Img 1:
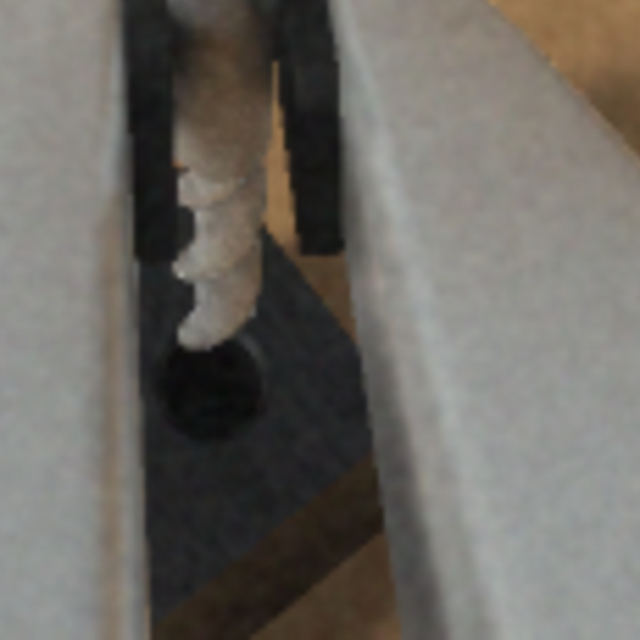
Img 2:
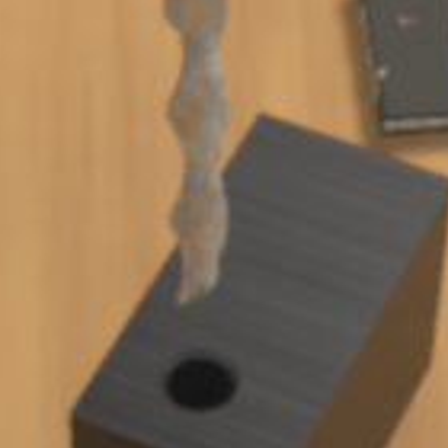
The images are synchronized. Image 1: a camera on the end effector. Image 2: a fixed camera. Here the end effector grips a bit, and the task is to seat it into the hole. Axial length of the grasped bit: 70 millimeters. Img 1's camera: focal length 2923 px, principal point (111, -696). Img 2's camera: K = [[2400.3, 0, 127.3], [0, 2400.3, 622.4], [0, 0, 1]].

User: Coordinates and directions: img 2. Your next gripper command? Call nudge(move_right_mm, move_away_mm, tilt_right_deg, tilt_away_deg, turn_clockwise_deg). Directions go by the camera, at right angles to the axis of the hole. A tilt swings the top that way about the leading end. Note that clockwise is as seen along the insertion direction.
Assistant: nudge(0.2, 0.0, 0, 0, 0)
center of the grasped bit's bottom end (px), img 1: (216, 320)
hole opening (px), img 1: (211, 381)
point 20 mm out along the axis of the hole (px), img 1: (213, 303)
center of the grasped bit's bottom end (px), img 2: (197, 286)
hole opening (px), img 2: (199, 380)
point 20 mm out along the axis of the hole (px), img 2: (199, 263)
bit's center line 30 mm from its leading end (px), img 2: (196, 83)
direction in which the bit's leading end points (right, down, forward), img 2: [0.03, 0.53, 0.85]
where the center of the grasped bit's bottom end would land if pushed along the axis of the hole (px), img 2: (197, 380)
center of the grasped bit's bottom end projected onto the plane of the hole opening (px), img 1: (214, 382)
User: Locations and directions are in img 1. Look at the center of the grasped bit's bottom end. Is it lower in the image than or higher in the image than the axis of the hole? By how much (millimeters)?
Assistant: 0 mm
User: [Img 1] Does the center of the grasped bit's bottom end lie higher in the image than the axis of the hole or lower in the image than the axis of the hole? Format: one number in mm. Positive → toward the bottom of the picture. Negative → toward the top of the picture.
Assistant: 0
